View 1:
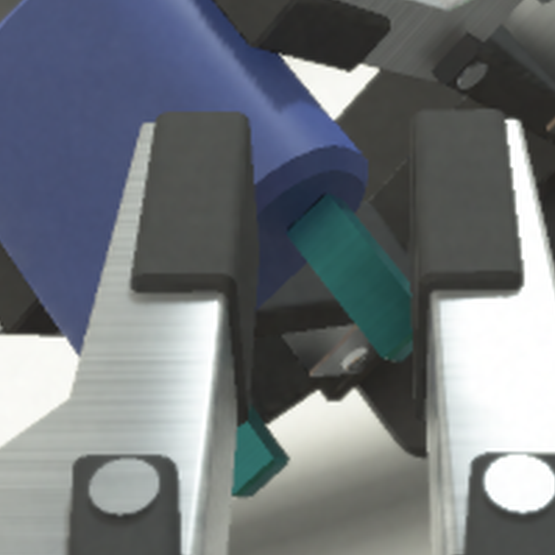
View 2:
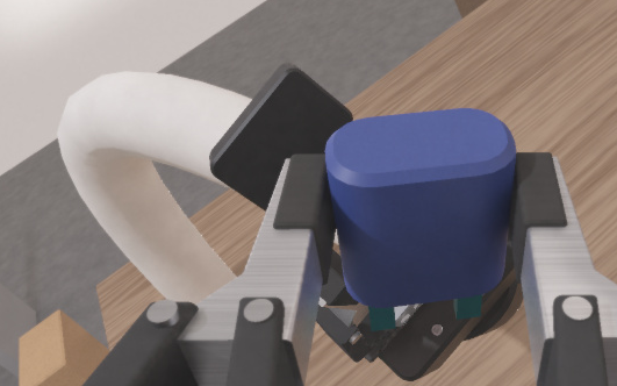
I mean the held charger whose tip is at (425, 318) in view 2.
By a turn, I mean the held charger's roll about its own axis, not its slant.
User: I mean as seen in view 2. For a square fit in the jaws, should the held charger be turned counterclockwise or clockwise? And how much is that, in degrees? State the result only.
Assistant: Clockwise, 9°
